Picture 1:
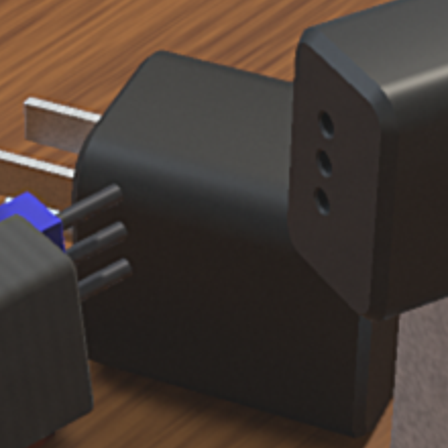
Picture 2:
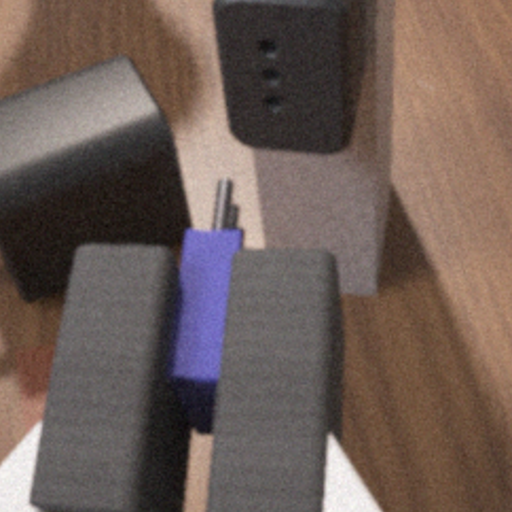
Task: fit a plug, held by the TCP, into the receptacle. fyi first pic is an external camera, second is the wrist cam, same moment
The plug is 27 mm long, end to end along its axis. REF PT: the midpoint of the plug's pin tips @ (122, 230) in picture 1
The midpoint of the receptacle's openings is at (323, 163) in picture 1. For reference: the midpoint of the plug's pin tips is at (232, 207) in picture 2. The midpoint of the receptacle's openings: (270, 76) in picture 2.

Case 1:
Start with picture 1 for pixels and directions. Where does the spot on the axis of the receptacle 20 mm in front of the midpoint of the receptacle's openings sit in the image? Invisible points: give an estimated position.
(159, 218)
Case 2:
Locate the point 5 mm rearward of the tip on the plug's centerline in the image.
(82, 251)
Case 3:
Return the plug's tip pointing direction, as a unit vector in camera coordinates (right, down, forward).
[0.85, -0.41, 0.33]
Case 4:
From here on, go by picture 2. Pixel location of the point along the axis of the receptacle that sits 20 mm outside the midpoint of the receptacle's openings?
(240, 181)
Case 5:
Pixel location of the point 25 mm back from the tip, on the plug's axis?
(210, 395)
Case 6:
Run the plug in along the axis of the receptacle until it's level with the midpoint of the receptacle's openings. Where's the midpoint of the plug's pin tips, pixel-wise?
(270, 76)
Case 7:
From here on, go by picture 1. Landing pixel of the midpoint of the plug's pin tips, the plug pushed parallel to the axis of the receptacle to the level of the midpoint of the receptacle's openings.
(323, 163)
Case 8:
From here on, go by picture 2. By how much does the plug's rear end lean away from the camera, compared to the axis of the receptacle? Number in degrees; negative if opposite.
4
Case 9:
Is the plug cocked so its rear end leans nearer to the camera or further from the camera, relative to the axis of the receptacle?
further
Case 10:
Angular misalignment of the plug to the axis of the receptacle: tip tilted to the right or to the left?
left
